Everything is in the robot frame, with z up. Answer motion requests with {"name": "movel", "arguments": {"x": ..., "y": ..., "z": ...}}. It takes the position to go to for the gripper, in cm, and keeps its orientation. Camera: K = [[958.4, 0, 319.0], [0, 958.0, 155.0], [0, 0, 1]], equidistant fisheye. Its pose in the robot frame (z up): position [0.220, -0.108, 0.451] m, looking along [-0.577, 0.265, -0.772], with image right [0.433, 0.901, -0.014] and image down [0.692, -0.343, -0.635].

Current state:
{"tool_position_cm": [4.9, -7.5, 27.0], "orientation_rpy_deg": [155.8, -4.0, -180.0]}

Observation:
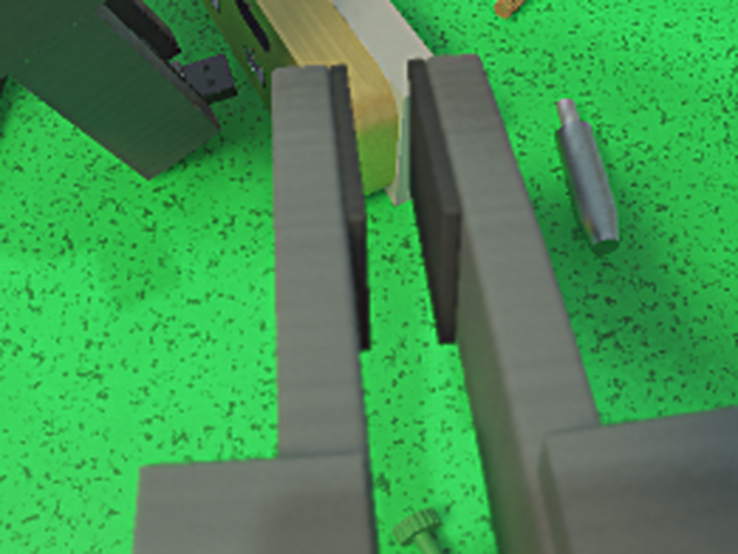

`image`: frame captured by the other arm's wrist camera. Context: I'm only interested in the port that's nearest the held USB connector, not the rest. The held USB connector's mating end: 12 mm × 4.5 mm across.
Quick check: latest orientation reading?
[155.8, -4.0, -180.0]
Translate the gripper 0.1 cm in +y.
{"name": "movel", "arguments": {"x": 4.9, "y": -7.4, "z": 27.0}}
